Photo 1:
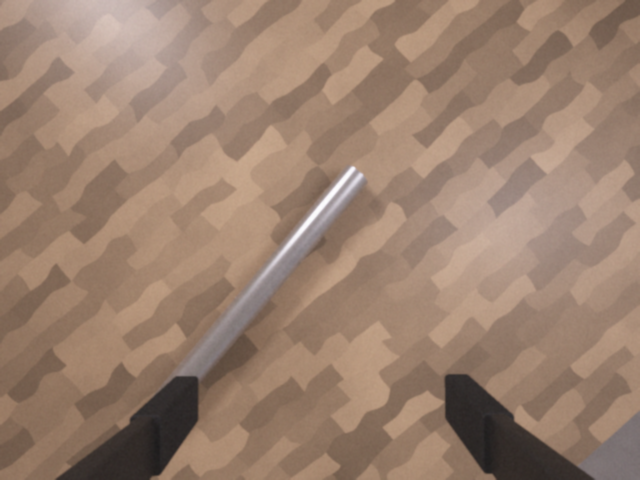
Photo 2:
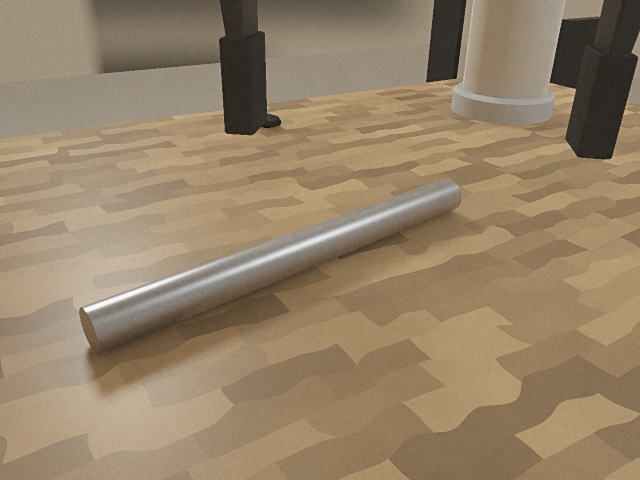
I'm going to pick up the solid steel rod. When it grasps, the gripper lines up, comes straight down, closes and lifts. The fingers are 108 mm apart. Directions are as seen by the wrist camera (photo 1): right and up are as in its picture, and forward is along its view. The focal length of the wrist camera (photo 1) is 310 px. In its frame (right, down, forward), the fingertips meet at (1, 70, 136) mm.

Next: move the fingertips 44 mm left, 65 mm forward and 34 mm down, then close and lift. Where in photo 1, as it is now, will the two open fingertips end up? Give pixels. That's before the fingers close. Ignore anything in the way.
(170, 399) and (336, 398)

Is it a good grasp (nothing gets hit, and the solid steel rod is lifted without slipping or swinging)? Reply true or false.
false

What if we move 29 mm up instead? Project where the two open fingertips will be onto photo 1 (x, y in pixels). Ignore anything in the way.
(198, 332) and (444, 331)

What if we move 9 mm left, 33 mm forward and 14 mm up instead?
(206, 341) and (403, 340)
